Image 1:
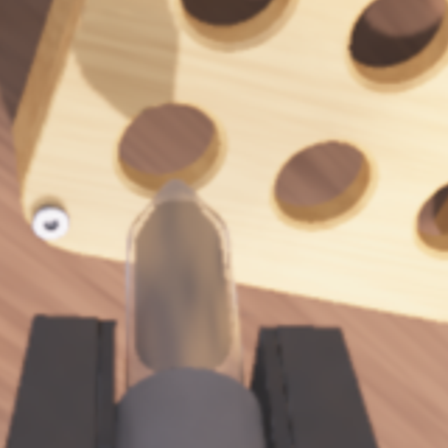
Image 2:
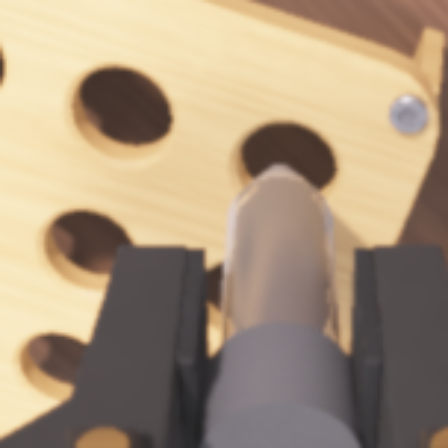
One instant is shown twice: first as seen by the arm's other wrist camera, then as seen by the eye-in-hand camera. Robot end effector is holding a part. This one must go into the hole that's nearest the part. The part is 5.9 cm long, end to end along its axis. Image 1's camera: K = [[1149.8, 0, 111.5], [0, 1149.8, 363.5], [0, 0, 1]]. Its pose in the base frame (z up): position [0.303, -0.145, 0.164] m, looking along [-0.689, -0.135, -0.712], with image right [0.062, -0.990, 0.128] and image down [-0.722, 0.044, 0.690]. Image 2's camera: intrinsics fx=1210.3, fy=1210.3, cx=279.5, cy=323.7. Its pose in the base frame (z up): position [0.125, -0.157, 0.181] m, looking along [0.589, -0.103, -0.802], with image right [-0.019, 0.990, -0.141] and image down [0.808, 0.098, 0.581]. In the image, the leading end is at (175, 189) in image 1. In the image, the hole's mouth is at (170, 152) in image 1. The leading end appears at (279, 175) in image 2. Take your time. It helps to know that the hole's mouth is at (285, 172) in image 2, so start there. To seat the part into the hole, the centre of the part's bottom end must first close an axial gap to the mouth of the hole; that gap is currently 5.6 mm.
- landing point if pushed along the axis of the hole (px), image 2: (285, 156)
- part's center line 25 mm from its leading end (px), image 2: (279, 275)
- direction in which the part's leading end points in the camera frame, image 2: [0.00, -0.60, 0.80]
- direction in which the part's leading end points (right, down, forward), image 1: [0.01, -0.68, 0.73]
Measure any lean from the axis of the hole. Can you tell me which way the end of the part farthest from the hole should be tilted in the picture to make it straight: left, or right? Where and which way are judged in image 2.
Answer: Left
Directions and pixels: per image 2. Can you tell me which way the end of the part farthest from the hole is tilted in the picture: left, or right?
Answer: Right
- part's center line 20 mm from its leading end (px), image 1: (179, 277)
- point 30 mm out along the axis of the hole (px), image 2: (253, 286)
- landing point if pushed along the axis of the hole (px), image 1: (169, 166)
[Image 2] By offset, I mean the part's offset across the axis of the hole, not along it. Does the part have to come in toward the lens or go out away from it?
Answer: out
